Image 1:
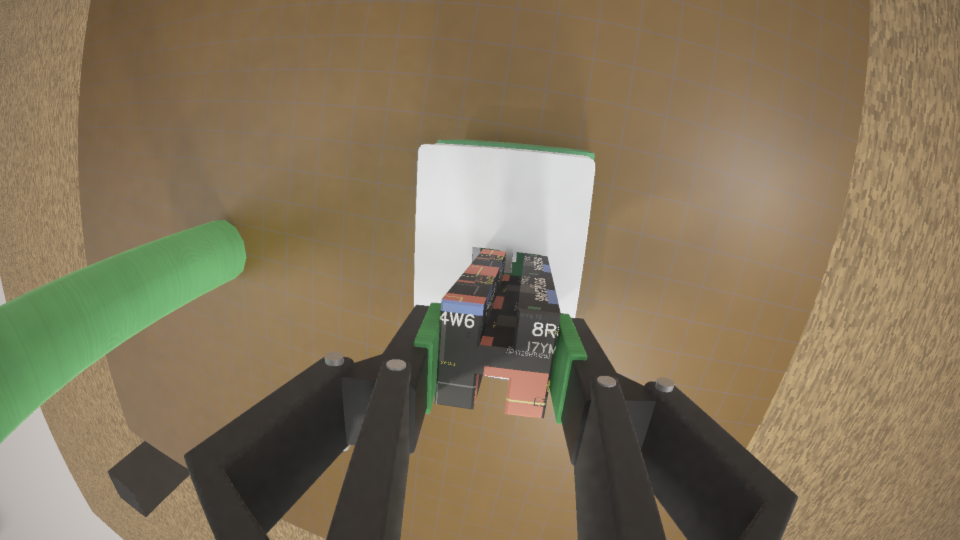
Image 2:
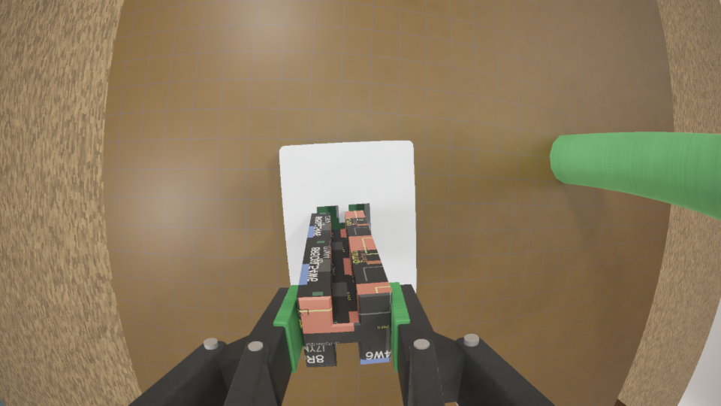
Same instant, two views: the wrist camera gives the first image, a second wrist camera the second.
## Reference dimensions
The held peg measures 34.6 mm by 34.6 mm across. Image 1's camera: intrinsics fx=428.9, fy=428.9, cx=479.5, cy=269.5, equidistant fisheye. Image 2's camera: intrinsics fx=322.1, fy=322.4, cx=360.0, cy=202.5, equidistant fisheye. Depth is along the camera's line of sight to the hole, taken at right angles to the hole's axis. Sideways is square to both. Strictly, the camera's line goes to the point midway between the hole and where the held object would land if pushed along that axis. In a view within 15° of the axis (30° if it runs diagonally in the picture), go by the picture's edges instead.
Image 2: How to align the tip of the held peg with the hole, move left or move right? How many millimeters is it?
Right, 5 mm

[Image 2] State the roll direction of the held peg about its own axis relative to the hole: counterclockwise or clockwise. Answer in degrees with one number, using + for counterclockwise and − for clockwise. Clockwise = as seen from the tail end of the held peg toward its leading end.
0

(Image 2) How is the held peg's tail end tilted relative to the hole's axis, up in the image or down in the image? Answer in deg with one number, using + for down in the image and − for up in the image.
7

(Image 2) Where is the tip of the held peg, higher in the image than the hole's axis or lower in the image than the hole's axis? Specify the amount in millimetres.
Lower, 2 mm

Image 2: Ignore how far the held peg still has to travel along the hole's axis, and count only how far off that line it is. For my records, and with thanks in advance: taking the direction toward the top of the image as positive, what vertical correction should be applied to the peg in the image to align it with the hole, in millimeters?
+2 mm

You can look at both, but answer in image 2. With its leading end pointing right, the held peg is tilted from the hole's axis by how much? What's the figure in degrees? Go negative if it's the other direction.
4

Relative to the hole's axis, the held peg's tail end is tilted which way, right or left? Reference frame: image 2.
Left
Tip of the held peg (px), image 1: (511, 283)
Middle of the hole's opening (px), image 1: (503, 283)
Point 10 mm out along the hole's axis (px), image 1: (500, 289)
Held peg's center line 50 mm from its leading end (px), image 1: (506, 308)
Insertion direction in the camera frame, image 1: [0.20, -0.30, 0.93]
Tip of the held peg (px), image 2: (338, 235)
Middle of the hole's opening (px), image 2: (344, 231)
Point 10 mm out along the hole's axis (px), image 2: (346, 234)
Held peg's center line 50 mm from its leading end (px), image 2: (341, 267)
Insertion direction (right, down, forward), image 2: [-0.16, -0.12, 0.98]
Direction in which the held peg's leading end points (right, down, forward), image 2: [-0.09, -0.25, 0.96]
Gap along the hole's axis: 4 mm
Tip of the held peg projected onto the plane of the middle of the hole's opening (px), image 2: (337, 234)
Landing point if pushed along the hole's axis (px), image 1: (513, 281)

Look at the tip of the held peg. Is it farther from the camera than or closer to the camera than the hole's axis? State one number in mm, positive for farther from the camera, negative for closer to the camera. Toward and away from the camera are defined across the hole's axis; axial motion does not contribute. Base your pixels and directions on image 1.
-3
